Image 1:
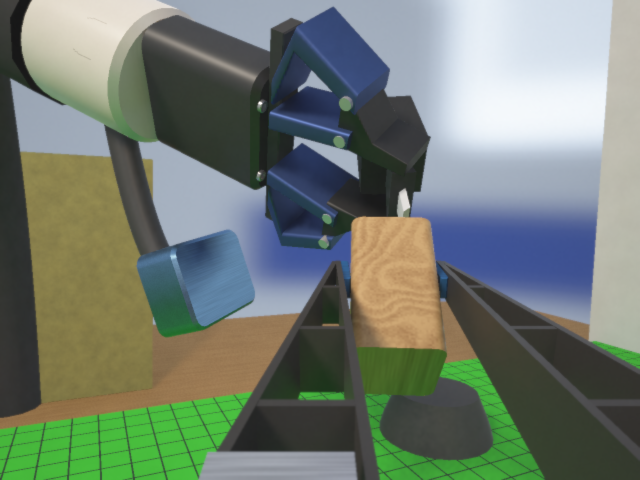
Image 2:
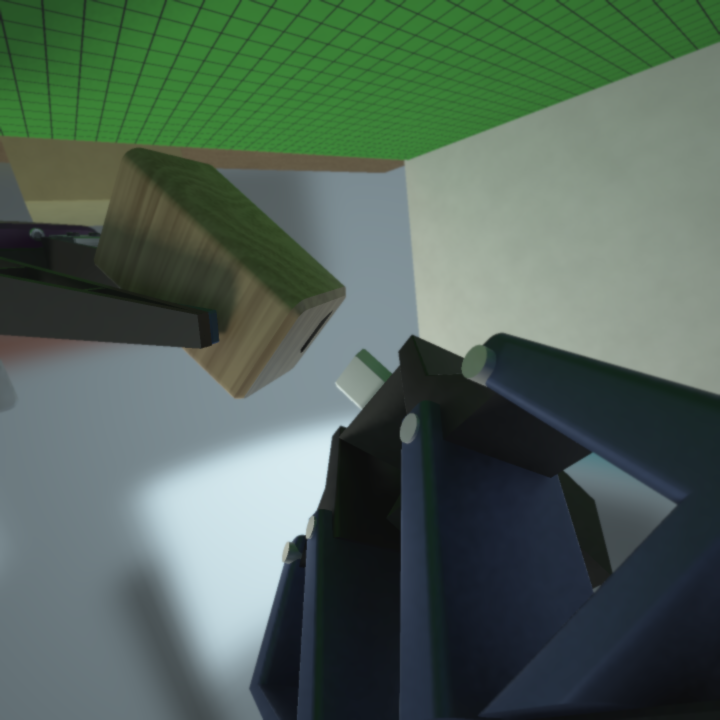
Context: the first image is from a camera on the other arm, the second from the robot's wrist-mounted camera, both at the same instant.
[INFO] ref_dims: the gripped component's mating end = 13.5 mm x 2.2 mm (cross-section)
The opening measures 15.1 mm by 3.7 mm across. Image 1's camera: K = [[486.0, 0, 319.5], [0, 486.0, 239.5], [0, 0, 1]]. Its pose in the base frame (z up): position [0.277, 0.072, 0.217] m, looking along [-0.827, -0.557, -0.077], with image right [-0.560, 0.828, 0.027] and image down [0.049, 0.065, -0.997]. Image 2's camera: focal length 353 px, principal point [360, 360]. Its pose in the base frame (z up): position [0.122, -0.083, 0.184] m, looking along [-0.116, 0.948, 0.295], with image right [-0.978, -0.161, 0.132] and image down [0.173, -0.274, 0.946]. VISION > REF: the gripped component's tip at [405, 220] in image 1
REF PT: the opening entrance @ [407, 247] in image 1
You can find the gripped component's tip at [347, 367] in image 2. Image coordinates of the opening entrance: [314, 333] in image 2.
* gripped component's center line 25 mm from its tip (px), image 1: [394, 175]
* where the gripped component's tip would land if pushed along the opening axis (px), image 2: [312, 335]
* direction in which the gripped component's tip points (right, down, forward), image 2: [-0.73, -0.67, 0.17]
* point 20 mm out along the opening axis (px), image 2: [373, 388]
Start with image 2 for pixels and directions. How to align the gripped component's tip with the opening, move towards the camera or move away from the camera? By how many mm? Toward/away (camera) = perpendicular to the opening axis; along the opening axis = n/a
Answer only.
0 mm
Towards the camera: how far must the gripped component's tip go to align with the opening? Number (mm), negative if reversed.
0
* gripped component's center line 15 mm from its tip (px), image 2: [391, 409]
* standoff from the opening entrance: 12 mm
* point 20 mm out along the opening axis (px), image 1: [404, 205]
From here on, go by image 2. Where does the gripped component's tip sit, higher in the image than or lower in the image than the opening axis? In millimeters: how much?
lower, 1 mm
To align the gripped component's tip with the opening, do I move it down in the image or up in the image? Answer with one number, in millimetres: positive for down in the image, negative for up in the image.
-1
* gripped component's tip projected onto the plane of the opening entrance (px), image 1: [407, 246]
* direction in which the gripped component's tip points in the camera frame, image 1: [0.04, 0.73, -0.68]
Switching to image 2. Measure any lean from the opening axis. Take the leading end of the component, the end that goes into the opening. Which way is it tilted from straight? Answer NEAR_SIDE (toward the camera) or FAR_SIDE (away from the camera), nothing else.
FAR_SIDE
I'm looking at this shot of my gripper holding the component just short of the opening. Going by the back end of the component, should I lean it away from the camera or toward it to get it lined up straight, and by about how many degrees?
Away from the camera, 6.3°
